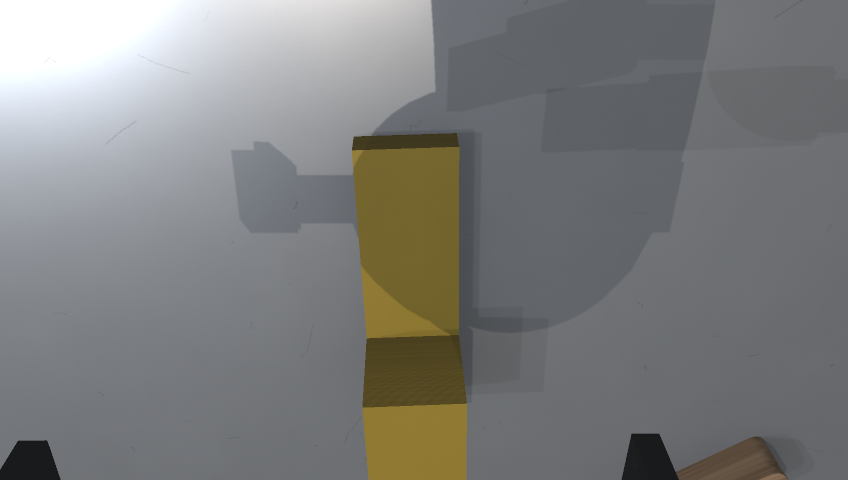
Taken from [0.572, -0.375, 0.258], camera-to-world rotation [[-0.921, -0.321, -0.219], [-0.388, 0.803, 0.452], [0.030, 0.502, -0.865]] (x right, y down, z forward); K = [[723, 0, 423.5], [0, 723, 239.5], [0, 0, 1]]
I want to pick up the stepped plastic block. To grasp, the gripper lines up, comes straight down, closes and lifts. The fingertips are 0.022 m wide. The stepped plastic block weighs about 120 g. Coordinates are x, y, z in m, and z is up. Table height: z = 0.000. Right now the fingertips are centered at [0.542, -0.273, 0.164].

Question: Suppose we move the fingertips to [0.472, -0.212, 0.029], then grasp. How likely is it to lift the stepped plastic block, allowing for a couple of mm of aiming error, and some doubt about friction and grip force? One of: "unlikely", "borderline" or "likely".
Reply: likely

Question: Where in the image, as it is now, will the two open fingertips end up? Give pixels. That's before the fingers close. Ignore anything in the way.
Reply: [351, 358] and [604, 356]
